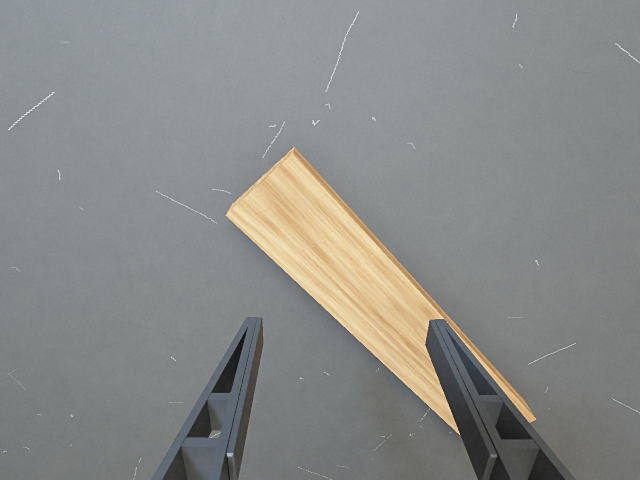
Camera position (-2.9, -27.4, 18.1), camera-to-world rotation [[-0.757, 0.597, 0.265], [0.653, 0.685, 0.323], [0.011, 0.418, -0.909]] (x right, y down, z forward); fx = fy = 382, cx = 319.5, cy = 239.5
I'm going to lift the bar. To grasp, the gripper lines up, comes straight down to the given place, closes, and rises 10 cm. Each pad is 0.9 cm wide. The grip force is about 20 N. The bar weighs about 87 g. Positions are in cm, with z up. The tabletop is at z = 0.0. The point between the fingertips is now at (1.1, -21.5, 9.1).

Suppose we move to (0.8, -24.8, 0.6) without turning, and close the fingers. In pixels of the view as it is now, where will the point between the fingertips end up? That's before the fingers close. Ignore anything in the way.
(291, 167)

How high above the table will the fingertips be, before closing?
0.6 cm

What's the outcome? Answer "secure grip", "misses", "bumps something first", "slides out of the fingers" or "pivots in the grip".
slides out of the fingers

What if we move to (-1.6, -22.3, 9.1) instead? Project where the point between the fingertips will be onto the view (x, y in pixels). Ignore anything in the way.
(404, 258)

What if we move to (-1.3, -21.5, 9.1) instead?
(413, 284)

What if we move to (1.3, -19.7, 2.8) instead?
(355, 269)

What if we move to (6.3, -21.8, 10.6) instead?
(202, 453)

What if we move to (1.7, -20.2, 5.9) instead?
(348, 307)

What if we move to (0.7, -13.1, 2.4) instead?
(442, 343)

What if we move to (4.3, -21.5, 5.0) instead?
(277, 309)
